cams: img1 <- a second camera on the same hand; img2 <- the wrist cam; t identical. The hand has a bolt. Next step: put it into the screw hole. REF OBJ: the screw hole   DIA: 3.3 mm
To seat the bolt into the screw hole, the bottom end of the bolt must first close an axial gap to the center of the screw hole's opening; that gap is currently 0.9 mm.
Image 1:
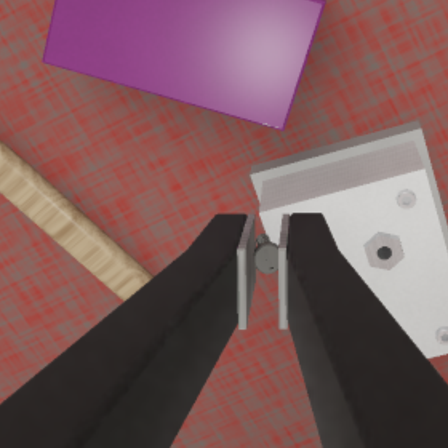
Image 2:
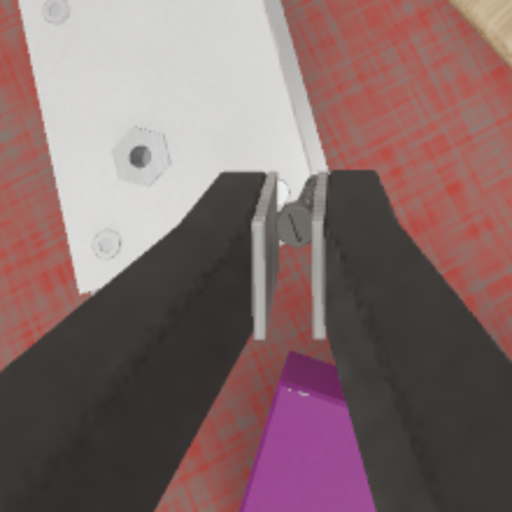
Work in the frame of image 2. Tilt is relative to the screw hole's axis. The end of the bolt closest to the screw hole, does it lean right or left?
It leans right.

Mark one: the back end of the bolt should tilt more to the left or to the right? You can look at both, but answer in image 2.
right

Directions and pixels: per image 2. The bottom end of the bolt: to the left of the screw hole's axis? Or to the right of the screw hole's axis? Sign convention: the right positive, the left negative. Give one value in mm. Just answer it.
+26

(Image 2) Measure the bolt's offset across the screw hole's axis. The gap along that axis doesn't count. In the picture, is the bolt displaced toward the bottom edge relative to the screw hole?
Yes

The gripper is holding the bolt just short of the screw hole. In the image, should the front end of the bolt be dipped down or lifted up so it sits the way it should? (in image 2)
down

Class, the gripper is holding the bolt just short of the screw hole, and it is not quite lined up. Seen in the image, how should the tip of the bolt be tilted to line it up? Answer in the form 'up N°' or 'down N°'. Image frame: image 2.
down 20°
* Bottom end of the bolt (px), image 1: (262, 240)
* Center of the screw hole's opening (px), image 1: (384, 253)
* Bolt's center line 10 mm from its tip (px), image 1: (266, 251)
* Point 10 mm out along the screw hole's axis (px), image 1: (390, 282)
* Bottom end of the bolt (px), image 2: (315, 183)
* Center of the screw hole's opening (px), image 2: (140, 156)
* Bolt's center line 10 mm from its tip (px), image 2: (303, 210)
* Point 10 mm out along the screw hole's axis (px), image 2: (124, 155)
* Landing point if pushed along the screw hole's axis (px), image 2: (316, 183)
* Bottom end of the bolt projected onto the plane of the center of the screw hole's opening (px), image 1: (263, 237)

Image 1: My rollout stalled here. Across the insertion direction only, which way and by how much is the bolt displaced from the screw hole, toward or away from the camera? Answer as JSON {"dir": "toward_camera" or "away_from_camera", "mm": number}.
{"dir": "toward_camera", "mm": 5}

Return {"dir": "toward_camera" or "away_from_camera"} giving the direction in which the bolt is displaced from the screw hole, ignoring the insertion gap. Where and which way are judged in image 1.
{"dir": "toward_camera"}

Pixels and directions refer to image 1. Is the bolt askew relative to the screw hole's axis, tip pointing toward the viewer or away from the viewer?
Away

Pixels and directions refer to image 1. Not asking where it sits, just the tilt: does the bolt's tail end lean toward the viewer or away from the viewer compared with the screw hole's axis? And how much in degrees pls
Toward, 20°
